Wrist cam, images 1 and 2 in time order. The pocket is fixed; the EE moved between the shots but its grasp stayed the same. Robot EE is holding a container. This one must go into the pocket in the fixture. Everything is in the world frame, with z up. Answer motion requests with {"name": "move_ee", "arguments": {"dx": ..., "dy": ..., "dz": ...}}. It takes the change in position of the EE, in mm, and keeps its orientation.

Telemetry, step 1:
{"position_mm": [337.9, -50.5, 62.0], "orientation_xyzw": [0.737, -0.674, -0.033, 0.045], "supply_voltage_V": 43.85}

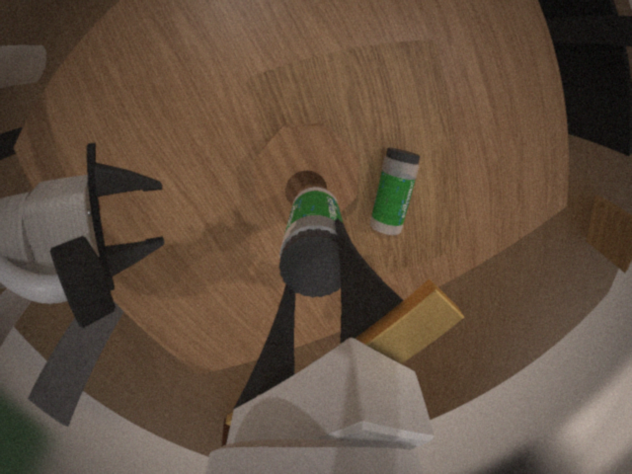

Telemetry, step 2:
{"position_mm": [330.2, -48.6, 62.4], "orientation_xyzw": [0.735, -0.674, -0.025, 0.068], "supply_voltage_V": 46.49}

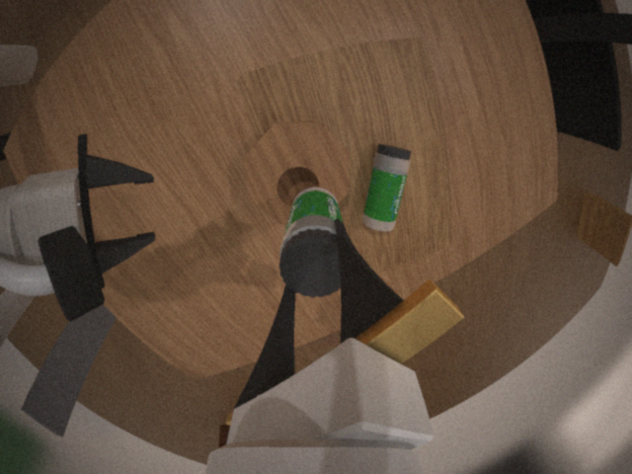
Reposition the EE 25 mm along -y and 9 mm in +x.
{"name": "move_ee", "arguments": {"dx": 9.0, "dy": -25.0, "dz": 0.0}}

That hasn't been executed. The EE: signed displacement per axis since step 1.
[-7.7, 1.9, 0.4]
